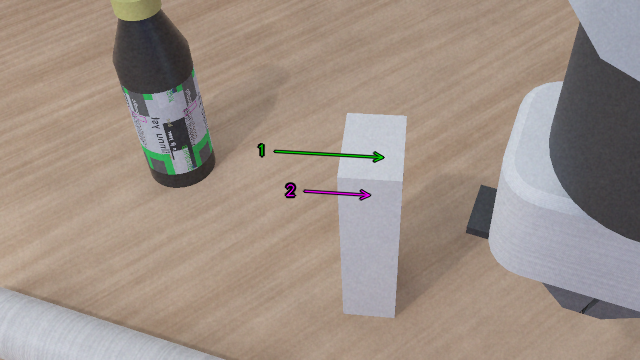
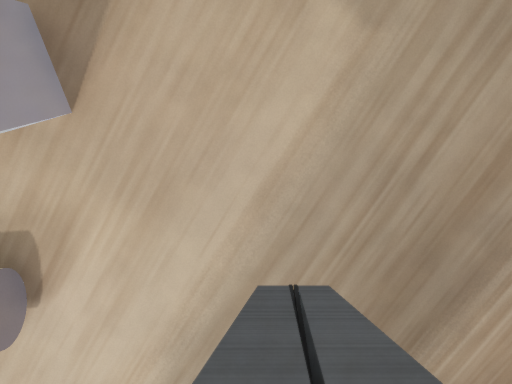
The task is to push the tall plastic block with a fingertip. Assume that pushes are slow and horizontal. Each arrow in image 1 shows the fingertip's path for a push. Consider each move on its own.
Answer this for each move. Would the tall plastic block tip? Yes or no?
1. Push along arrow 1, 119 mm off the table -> Yes
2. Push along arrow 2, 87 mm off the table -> Yes
